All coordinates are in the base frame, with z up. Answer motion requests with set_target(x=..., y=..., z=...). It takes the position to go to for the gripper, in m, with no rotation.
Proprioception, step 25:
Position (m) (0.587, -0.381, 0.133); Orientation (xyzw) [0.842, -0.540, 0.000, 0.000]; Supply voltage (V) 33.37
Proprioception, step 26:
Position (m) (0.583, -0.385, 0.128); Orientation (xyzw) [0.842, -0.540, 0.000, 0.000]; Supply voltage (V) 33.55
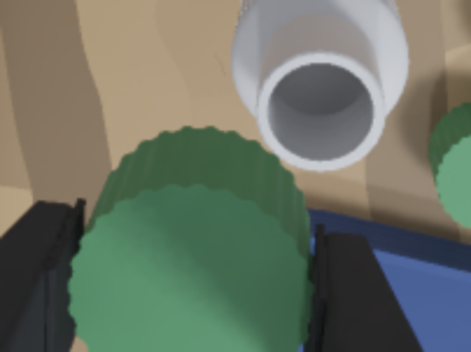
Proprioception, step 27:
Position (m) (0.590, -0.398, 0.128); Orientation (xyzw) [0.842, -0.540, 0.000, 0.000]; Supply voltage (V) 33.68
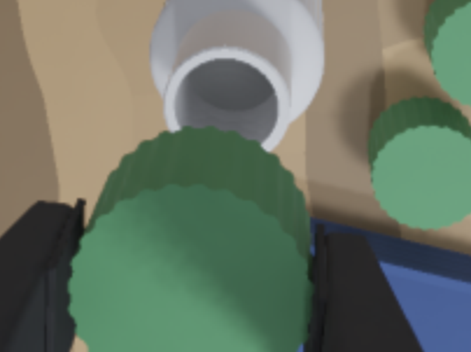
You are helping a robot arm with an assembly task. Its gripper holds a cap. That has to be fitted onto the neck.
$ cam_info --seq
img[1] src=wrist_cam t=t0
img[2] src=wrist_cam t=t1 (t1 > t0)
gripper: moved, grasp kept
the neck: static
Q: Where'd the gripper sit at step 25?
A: (0.587, -0.381, 0.133)

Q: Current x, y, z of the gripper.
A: (0.590, -0.398, 0.128)

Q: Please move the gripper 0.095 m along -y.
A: set_target(x=0.590, y=-0.493, z=0.128)
